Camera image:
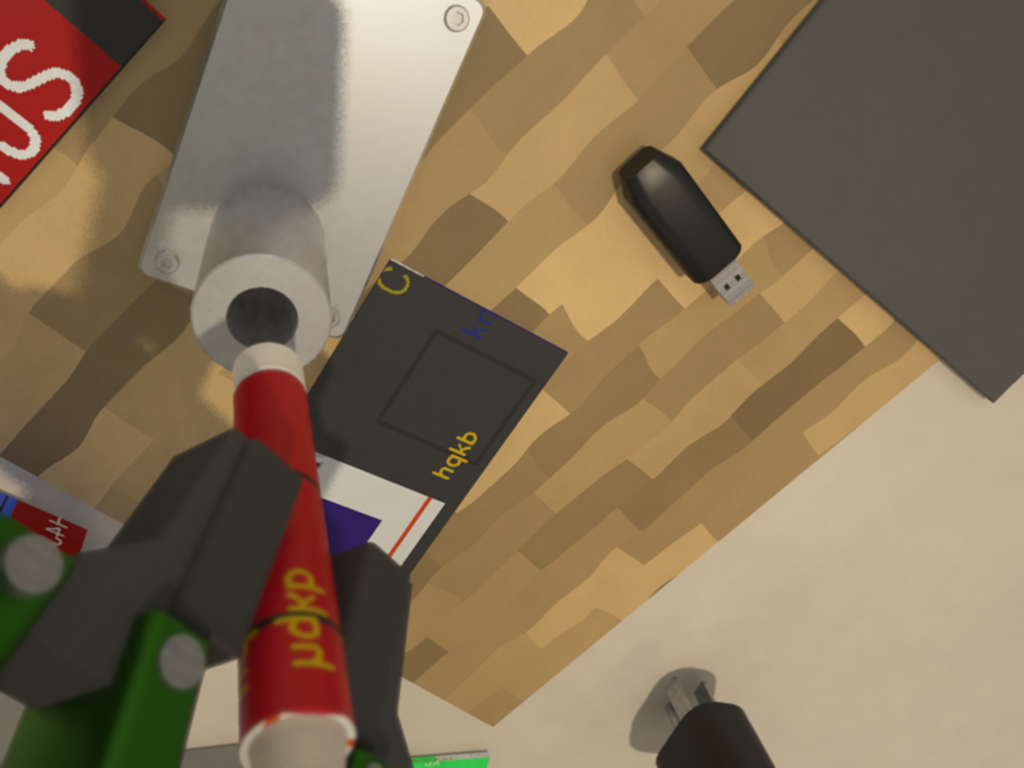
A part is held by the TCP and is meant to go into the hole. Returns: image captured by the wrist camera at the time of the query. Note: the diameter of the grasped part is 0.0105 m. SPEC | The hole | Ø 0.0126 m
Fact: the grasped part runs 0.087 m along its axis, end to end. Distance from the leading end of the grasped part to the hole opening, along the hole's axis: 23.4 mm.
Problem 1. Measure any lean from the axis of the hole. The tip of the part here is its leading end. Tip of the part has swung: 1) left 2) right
1

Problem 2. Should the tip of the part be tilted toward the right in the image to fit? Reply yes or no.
yes

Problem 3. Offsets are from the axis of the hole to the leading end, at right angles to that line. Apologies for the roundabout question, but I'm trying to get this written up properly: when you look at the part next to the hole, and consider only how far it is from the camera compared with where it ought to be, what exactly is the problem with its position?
It's too close to the camera

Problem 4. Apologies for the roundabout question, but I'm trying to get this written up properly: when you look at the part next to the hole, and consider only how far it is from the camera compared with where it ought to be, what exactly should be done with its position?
Move it farther from the camera

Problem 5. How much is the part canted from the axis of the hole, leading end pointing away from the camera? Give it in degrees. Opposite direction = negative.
-4

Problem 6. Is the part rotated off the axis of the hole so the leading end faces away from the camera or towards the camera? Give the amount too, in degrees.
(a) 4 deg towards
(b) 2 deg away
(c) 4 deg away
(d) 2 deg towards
a

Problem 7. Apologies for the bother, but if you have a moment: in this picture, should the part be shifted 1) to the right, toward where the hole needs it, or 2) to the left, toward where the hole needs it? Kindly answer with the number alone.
2

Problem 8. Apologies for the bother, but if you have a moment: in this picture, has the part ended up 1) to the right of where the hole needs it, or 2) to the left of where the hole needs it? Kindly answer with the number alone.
1
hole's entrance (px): (262, 319)
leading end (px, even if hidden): (268, 368)
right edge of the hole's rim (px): (298, 322)
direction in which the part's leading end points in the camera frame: [-0.27, -0.54, 0.80]
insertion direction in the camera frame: [-0.22, -0.48, 0.85]
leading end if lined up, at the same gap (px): (258, 381)
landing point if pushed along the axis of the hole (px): (271, 307)
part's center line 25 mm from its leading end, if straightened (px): (263, 457)
